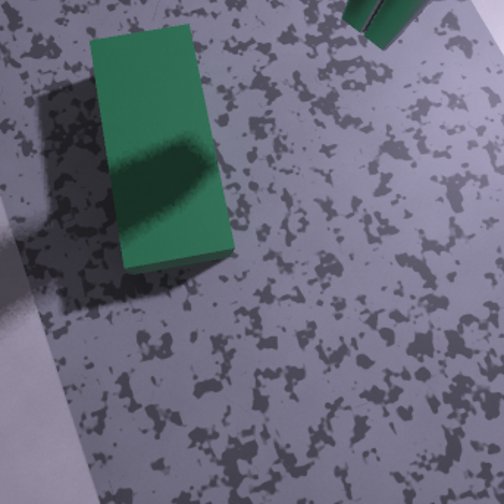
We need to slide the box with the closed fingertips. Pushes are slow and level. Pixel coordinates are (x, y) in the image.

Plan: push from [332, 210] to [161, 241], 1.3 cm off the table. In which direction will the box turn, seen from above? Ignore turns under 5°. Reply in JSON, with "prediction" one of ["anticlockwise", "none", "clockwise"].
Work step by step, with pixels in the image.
In the image, it goes mostly left.
The center of mass is at [160, 150].
The push's line passes below the center of mass.
Pushing left, below the center of mass, turns it clockwise.
Answer: {"prediction": "clockwise"}
